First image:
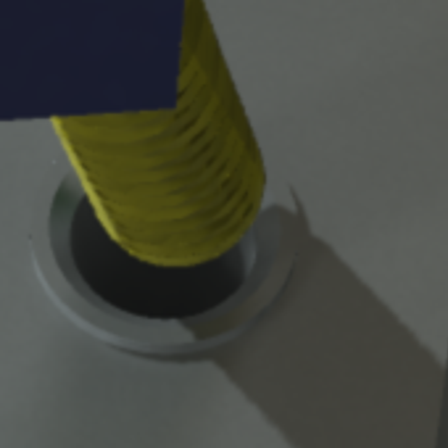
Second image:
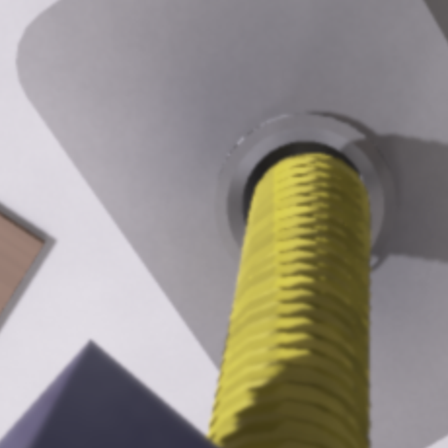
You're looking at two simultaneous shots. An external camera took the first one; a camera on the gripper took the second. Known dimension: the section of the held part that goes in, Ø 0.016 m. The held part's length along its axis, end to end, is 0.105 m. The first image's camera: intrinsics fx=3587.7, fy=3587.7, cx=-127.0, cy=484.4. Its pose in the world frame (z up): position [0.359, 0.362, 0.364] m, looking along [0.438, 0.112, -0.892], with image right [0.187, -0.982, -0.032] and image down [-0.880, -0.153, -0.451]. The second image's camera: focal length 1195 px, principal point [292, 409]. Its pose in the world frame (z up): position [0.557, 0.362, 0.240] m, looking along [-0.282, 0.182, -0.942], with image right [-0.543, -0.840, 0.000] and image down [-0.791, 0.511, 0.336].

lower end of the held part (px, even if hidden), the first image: [182, 190]
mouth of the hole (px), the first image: [164, 227]
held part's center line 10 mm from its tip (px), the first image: [163, 147]
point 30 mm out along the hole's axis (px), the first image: [178, 47]
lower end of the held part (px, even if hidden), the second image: [312, 207]
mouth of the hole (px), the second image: [305, 207]
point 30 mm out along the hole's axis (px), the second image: [308, 254]
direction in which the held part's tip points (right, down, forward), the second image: [0.06, -0.56, 0.83]
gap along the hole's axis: 6.1 mm
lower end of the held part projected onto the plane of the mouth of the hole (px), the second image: [311, 199]
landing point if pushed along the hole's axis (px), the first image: [179, 224]
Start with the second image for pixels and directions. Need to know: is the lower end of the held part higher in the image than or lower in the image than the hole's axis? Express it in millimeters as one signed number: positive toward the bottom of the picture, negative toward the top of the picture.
-1.1
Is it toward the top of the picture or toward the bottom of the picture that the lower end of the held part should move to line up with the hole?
down
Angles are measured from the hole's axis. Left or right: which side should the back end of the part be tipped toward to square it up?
Right
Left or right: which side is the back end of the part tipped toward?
Left
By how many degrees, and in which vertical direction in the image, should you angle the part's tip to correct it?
15° down
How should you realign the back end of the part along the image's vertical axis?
Tilt it up
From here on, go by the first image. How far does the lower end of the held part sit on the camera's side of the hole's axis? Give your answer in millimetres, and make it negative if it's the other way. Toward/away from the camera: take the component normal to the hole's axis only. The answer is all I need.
-0.4
